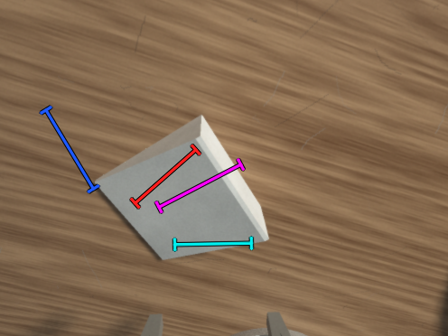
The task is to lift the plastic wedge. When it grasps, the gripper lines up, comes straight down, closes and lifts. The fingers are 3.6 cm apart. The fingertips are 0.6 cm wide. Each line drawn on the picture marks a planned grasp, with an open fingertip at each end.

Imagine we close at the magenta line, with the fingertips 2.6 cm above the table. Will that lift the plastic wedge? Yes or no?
No
